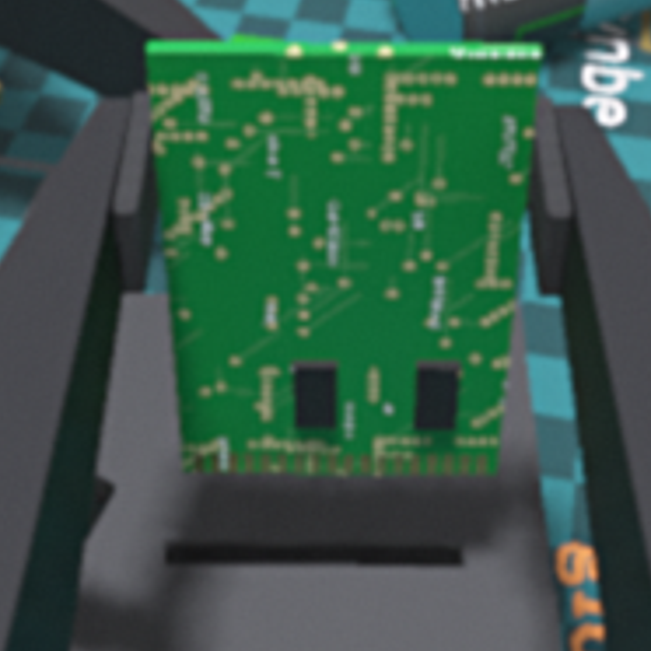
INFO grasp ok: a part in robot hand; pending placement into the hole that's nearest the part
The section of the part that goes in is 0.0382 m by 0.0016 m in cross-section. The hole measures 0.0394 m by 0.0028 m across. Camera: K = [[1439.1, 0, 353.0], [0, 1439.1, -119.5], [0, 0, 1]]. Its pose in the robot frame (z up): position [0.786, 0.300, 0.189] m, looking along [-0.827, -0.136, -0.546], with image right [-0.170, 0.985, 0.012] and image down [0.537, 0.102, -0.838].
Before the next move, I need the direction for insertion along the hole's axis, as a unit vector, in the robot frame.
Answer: [0.00, 0.00, -1.00]
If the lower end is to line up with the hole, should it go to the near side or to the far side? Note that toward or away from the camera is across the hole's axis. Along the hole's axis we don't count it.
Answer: Far side
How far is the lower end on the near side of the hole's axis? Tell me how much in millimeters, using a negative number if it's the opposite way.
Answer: 2.8
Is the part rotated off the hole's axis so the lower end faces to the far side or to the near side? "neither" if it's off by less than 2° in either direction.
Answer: neither
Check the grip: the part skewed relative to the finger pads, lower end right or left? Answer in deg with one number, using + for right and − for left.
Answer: 0
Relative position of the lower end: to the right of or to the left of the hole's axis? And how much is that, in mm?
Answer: Right, 3.3 mm
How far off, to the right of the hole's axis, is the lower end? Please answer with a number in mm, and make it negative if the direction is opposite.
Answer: 3.3
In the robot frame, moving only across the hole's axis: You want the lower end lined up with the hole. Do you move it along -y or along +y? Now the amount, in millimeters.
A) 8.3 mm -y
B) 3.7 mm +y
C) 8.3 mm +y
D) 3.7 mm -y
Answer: D
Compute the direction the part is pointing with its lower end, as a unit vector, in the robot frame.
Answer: [0.00, 0.00, -1.00]
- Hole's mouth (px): [313, 553]
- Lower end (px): [339, 468]
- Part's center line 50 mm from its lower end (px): [342, 168]
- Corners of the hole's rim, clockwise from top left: [165, 542], [462, 544], [463, 564], [163, 562]
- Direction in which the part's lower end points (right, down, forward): [-0.01, 0.84, 0.54]
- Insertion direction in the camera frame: [-0.01, 0.84, 0.55]
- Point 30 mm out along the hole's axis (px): [313, 408]
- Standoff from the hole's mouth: 22.2 mm
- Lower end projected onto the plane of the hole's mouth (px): [338, 573]
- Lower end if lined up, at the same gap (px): [313, 448]
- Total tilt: 0°
